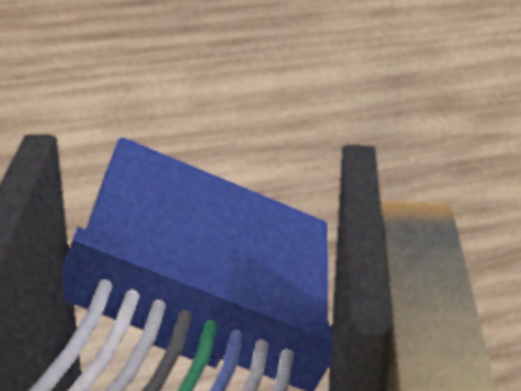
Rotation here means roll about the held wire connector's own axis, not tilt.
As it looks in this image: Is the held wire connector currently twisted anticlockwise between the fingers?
No
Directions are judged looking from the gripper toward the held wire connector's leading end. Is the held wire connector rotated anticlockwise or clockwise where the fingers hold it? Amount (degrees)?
Clockwise, 23°
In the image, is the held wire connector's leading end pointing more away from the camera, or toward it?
Away
